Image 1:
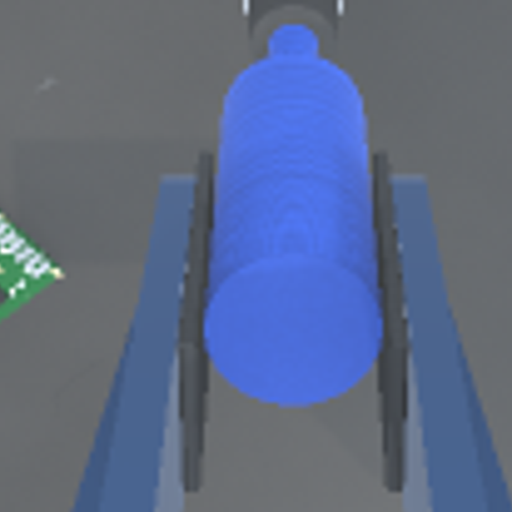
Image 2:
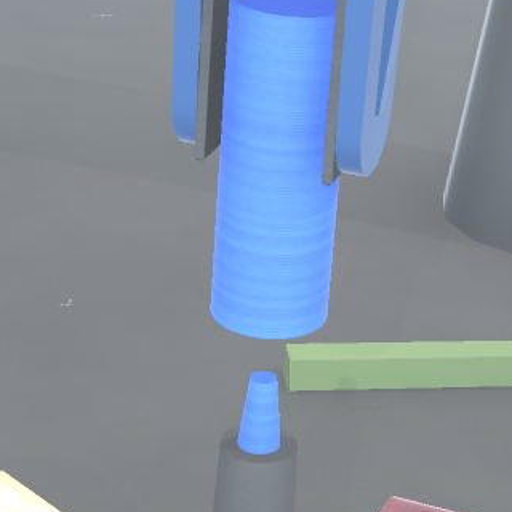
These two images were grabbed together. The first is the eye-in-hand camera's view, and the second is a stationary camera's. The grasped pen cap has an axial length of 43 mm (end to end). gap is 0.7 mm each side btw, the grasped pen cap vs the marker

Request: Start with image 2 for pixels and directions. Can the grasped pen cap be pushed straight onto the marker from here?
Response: Yes. It's lined up and straight, so guide it straight on.
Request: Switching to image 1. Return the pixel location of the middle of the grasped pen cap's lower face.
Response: (293, 117)
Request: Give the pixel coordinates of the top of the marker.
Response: (293, 81)
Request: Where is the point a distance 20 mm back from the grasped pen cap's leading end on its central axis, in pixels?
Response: (293, 203)
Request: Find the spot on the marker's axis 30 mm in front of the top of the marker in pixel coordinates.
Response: (293, 205)
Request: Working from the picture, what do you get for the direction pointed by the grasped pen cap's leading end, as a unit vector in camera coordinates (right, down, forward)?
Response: [0.00, -0.47, 0.88]
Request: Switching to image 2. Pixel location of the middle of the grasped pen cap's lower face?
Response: (268, 313)
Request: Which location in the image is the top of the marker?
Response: (263, 377)
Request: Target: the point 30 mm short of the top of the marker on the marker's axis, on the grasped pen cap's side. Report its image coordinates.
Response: (279, 170)
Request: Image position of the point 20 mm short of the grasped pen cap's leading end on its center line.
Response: (279, 173)
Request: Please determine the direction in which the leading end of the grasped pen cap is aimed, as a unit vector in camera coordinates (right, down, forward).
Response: [-0.10, 0.91, 0.39]
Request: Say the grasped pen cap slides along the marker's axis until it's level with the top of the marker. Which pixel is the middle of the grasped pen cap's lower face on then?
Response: (263, 377)
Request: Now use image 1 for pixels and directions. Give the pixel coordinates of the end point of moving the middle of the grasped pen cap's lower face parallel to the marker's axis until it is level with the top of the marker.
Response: (293, 81)
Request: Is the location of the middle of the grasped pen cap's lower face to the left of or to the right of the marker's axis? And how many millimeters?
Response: 0.0 mm
